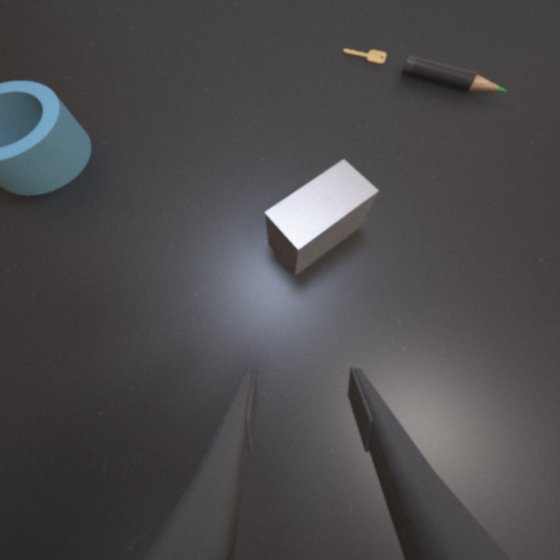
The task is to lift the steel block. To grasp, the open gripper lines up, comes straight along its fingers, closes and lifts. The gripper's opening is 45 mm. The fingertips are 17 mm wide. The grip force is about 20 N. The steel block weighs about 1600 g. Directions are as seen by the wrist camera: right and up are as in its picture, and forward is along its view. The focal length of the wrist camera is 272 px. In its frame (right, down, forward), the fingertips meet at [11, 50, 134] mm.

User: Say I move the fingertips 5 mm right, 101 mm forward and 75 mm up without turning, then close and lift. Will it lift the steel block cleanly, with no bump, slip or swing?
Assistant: No

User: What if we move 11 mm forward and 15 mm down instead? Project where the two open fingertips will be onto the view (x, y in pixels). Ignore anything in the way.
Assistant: [258, 401] and [343, 401]

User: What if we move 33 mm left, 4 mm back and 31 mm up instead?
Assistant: [188, 318] and [282, 318]

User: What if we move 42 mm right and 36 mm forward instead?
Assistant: [328, 359] and [400, 359]
